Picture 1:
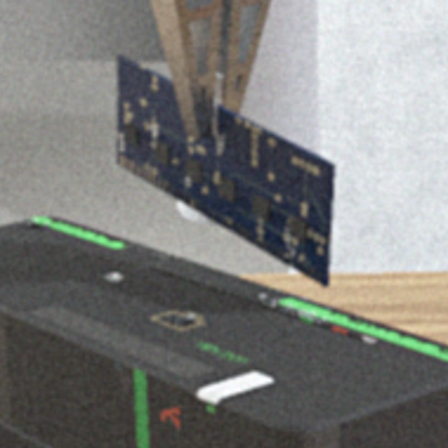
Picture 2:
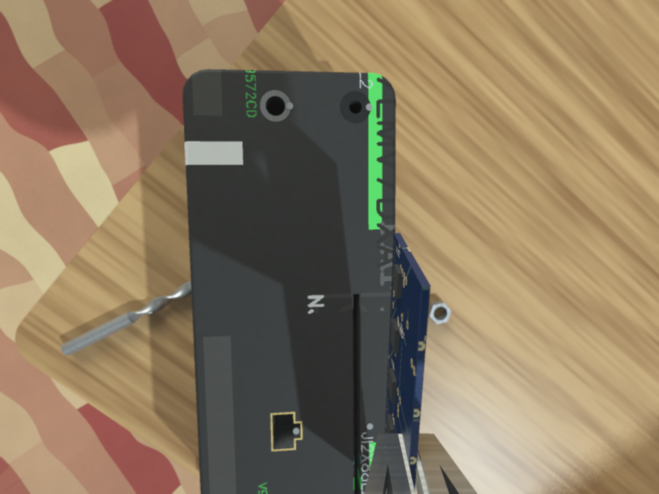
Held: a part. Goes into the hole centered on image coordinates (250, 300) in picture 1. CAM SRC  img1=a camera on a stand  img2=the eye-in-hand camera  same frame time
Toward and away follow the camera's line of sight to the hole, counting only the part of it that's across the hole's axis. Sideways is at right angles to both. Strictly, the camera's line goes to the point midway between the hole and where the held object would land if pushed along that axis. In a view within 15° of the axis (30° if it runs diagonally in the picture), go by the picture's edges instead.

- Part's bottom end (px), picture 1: (215, 221)
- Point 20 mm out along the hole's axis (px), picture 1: (248, 226)
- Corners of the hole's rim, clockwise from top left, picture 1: (149, 267), (154, 266), (369, 339), (363, 341)
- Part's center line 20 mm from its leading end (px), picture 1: (216, 155)
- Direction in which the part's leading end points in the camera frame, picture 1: [0.02, 0.91, 0.42]
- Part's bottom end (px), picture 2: (389, 380)
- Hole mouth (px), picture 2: (357, 426)
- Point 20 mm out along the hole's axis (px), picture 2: (368, 465)
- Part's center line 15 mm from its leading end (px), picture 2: (397, 417)
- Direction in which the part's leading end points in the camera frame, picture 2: [0.00, -0.30, 0.95]
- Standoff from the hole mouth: 15.6 mm
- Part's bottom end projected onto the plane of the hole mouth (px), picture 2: (378, 360)
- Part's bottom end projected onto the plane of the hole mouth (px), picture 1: (217, 276)

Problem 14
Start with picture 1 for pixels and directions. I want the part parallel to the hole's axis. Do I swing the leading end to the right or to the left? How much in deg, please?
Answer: Right, 3 degrees

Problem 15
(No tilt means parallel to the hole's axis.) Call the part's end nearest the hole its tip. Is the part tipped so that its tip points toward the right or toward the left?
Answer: Its tip points toward the left.

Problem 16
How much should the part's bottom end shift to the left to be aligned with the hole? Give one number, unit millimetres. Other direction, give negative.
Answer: -8.6

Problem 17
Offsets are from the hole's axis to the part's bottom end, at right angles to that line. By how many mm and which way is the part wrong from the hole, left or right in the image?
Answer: 8.6 mm left

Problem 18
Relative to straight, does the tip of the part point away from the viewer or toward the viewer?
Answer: away

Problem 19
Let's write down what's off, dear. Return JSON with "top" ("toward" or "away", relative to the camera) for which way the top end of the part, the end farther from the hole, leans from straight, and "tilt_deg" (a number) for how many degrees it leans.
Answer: {"top": "toward", "tilt_deg": 13}

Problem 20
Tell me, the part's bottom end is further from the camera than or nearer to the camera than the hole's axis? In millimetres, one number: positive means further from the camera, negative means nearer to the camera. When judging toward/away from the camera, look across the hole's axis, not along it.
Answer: 21.6

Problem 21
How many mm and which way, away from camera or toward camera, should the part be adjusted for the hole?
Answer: 21.6 mm toward the camera.
